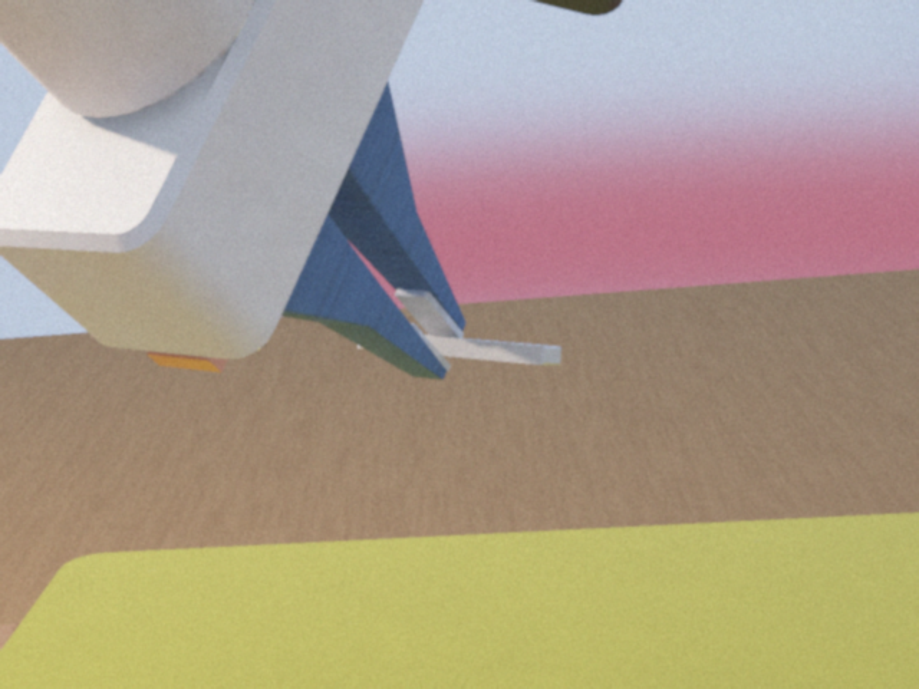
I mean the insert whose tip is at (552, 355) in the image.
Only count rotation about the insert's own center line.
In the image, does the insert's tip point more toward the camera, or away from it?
toward

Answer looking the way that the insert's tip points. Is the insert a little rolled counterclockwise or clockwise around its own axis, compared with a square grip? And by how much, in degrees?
clockwise, 31°

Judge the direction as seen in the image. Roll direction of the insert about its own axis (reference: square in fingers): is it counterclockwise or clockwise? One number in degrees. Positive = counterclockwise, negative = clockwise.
31
